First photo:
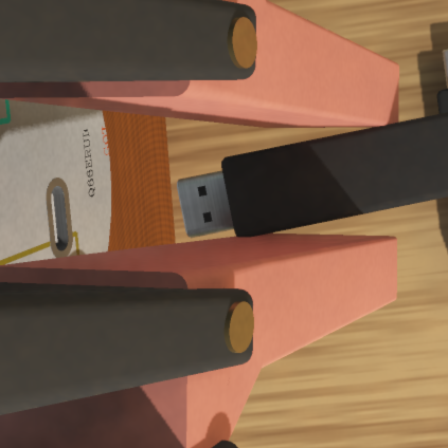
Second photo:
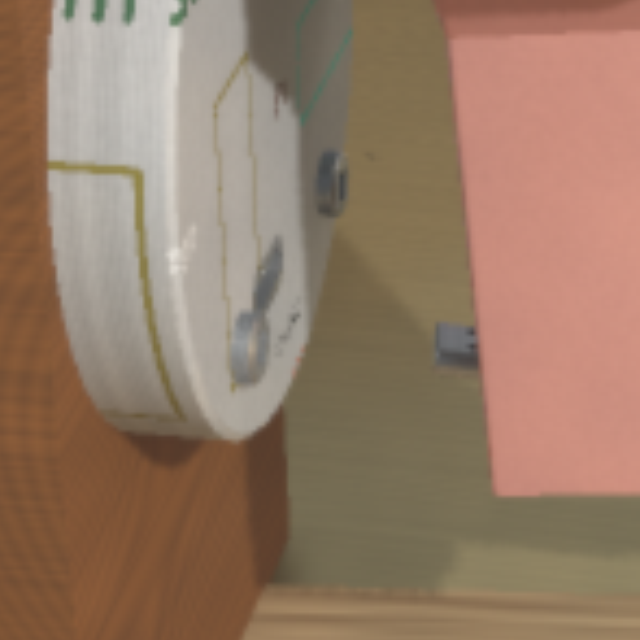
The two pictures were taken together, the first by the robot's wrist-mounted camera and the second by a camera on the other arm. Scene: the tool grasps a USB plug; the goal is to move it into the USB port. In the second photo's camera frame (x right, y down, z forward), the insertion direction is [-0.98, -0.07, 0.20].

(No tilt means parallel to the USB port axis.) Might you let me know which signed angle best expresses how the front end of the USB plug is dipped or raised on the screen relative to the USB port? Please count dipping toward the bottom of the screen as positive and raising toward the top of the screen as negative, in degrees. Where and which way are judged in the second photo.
-4°

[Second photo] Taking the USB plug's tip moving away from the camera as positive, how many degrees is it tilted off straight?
-13°

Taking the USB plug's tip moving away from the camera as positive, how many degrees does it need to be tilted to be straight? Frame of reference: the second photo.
13°

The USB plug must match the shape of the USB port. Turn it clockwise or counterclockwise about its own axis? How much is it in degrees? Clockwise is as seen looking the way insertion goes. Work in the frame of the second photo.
counterclockwise, 9°

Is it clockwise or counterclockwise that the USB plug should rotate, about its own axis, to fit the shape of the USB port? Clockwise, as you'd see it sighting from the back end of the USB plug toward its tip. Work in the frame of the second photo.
counterclockwise

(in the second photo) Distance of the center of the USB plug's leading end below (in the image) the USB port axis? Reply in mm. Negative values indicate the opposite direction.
+4.7

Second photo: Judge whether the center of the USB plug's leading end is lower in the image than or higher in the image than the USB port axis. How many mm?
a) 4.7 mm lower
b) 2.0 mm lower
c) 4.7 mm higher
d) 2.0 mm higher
a

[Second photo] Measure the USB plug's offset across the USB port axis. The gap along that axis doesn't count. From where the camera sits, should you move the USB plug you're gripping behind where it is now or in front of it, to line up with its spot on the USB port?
In front

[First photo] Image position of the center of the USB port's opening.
(59, 218)

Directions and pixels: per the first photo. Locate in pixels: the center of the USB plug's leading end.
(183, 208)

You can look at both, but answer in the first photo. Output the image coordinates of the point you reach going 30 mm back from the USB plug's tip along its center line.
(398, 165)

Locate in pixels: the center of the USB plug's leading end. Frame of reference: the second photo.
(434, 347)

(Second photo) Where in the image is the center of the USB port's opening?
(267, 280)

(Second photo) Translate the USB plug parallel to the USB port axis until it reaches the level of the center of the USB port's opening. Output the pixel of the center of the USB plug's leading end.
(271, 334)

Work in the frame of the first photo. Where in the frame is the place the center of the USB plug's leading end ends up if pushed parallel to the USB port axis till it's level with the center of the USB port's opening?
(81, 209)
